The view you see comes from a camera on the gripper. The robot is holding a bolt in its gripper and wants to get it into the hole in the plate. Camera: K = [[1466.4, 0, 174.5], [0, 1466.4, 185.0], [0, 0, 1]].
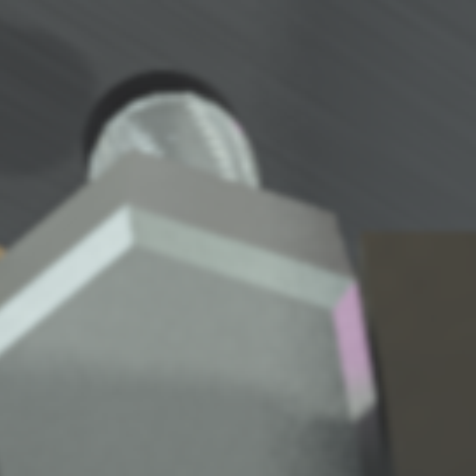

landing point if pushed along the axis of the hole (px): (168, 142)
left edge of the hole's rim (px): (82, 160)
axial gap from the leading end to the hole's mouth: 11 mm
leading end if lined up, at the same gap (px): (166, 176)
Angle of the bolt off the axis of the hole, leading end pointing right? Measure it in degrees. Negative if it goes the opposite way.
3
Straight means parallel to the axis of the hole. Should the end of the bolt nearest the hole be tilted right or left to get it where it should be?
left
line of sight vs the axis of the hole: 19°
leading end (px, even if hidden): (173, 171)
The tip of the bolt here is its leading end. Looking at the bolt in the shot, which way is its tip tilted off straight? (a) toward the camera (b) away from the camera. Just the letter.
b
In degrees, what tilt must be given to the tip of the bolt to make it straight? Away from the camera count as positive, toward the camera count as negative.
-4°
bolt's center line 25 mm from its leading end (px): (173, 240)
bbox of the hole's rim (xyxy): [82, 70, 241, 221]
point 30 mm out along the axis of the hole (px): (176, 237)
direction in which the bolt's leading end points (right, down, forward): [0.00, -0.30, 0.95]
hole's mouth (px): (162, 147)
